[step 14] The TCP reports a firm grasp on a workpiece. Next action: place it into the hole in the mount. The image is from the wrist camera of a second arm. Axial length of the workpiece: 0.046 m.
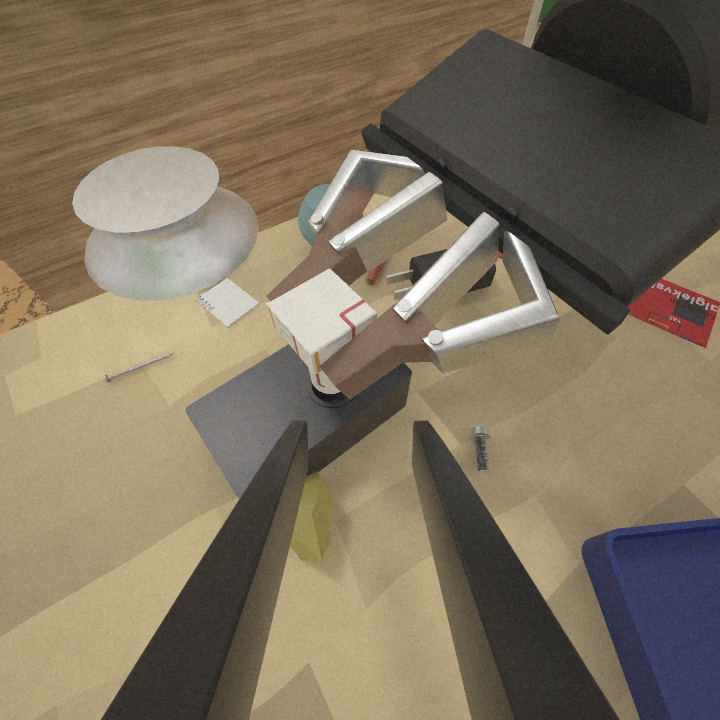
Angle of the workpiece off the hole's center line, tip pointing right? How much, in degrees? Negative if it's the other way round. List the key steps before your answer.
Tip at (331, 377)
30 mm back along its center line: (325, 335)
If it were straight, that would be at (325, 335)
The difference has a component of 0.2 px left
At about 2.74 px/mm, that's 0.2 / 2.74 = 0.1 mm
Its upper end leans asin(0.1 / 30) = 0° that way
=> 0
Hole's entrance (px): (333, 383)
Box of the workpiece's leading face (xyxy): [313, 361, 349, 392]
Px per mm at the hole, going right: 2.3
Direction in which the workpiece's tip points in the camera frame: [0.02, 0.54, 0.84]
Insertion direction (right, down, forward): [0.01, 0.54, 0.84]
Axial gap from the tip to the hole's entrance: 5.2 mm
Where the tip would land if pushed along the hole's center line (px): (332, 383)
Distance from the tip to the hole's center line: 0.3 mm
